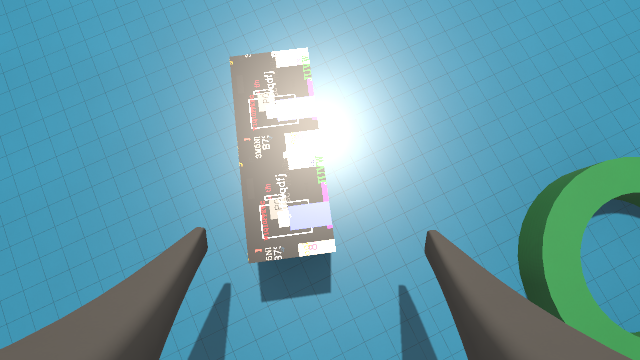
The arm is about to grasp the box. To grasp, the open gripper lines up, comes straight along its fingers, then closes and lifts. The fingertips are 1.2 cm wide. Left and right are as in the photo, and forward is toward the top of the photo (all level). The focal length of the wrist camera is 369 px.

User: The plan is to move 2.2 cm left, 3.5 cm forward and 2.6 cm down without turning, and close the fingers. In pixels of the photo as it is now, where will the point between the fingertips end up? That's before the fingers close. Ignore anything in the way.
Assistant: (273, 170)

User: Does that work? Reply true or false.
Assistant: true

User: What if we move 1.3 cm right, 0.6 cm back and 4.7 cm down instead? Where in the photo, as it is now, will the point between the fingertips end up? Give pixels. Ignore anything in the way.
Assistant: (341, 253)

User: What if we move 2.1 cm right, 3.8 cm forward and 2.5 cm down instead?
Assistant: (357, 165)
